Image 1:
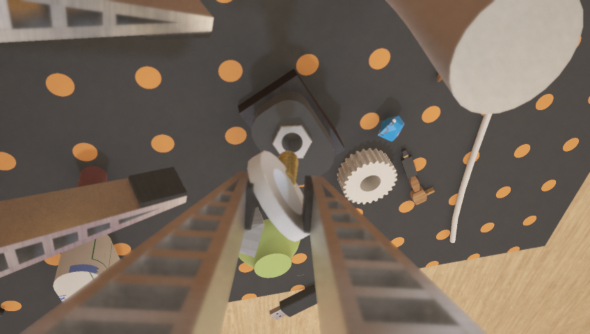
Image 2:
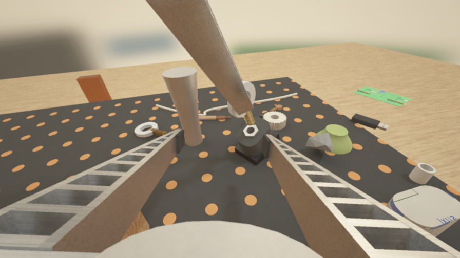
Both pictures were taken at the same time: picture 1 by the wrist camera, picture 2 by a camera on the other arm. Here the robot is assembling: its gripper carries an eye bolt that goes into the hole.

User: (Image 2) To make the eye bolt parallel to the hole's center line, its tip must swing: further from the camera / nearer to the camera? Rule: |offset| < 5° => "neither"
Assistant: neither
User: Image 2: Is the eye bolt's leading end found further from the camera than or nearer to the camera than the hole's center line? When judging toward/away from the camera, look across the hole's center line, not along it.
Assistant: nearer
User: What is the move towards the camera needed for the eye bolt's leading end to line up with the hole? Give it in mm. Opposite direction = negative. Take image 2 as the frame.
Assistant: -2
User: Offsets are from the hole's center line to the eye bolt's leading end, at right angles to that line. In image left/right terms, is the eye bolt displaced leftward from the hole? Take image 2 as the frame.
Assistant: No
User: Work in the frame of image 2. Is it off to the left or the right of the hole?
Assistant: right
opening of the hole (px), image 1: (292, 142)
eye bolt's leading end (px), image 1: (288, 160)
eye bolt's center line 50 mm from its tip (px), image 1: (279, 206)
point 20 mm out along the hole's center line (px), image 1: (292, 155)
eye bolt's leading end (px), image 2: (250, 122)
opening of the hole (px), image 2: (250, 130)
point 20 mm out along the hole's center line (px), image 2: (246, 120)
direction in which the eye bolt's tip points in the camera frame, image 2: [0.31, 0.55, 0.78]
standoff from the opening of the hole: 16 mm
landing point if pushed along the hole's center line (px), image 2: (253, 130)
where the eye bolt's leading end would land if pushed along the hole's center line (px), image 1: (288, 149)
